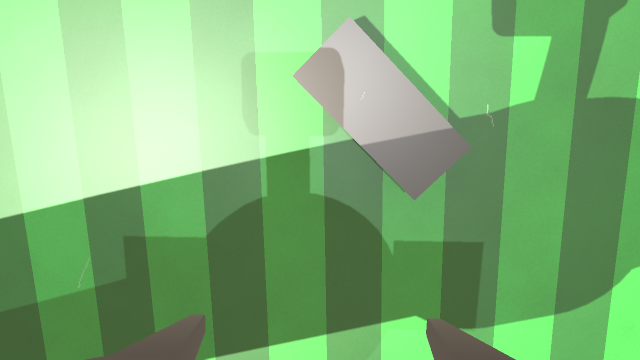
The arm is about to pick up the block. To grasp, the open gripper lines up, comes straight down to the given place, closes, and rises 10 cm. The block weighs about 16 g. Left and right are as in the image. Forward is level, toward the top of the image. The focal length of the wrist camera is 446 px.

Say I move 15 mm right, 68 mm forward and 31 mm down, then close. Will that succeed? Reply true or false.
true

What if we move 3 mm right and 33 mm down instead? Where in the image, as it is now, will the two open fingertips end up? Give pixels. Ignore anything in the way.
(238, 273) and (414, 276)

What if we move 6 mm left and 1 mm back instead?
(185, 324) and (406, 328)

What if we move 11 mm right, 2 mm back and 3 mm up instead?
(242, 336) and (468, 339)

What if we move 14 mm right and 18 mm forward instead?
(252, 262) and (480, 266)

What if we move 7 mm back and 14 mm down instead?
(217, 320) and (415, 323)
